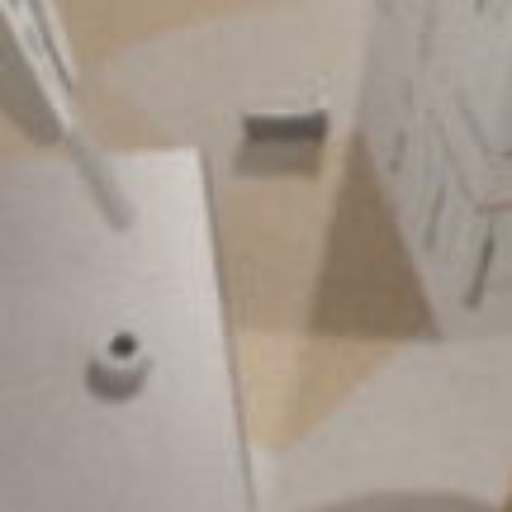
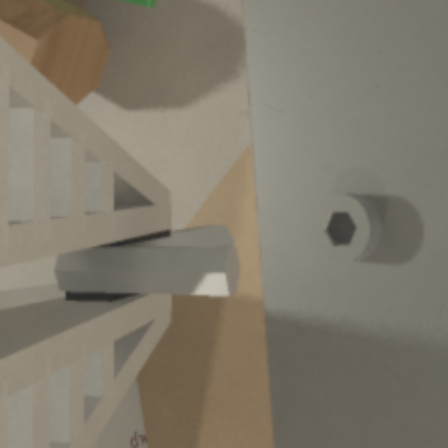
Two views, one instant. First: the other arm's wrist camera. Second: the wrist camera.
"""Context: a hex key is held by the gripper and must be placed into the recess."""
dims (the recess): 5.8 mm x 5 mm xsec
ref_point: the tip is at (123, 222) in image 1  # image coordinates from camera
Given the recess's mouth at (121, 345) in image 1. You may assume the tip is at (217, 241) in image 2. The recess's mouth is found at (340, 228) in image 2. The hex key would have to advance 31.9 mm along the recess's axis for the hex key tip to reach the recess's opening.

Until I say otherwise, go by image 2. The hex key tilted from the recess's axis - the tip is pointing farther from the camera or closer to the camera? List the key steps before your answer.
If it were straight, the hex key would be seen about 38° from end-on
It's seen about 18° from end-on
Its back end leans 38 - 18 = 20° closer to the camera, so its tip points farther from the camera
Answer: farther
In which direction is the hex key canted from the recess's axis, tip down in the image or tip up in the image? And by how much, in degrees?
up, 2°
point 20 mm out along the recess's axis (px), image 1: (122, 271)
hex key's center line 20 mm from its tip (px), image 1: (78, 141)
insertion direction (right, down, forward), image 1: [0.02, 0.61, 0.79]
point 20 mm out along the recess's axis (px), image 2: (268, 235)
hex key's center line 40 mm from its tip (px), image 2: (102, 265)
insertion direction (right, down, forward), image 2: [0.57, 0.02, 0.82]
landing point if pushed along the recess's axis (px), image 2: (339, 228)
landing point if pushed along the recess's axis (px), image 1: (122, 344)
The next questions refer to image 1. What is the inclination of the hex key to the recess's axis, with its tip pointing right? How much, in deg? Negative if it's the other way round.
21
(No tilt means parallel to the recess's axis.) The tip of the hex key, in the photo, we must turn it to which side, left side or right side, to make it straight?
left
